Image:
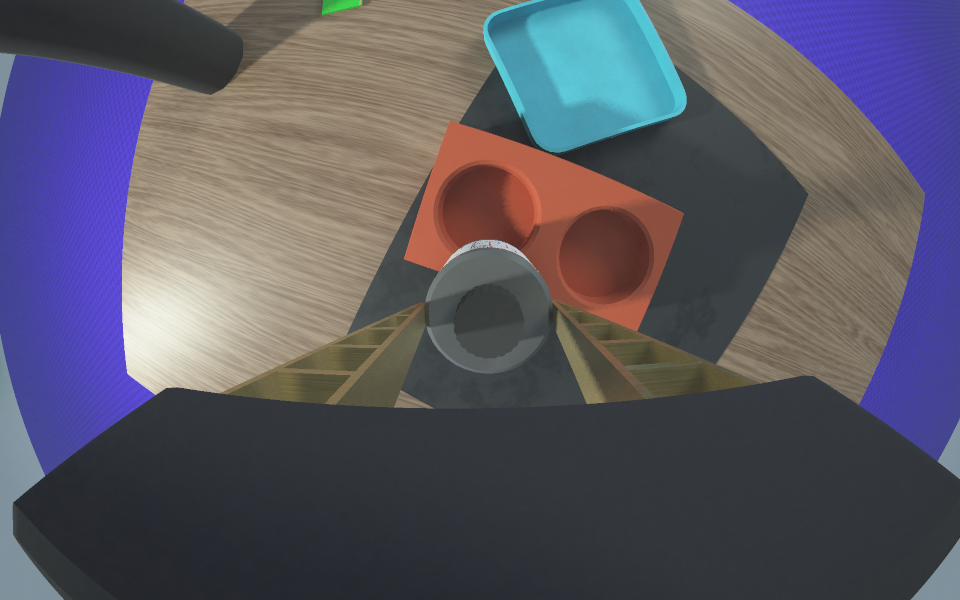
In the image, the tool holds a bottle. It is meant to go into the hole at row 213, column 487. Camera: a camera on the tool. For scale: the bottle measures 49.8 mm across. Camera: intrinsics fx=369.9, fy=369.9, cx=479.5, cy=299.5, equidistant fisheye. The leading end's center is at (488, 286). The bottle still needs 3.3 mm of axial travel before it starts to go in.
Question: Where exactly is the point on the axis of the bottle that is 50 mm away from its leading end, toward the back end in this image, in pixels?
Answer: (488, 312)

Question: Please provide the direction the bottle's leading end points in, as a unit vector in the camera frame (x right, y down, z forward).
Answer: [0.02, -0.24, 0.97]

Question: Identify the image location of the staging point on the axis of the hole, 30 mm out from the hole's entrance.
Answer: (485, 214)

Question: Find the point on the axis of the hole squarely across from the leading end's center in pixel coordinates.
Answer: (487, 213)

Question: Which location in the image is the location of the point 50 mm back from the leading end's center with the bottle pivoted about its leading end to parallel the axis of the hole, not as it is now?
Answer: (484, 312)

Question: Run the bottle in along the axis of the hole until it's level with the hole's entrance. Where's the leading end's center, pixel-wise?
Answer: (488, 284)

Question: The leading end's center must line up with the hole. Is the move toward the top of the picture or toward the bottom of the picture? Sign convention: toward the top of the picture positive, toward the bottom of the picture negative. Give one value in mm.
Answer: 37.8

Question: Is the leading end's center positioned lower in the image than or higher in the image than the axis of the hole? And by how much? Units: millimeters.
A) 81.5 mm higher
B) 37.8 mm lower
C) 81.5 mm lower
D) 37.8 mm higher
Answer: B

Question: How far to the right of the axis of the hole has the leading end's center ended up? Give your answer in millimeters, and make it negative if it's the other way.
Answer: 0.7

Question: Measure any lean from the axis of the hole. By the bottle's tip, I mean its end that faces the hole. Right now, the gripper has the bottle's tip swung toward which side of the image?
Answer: Left
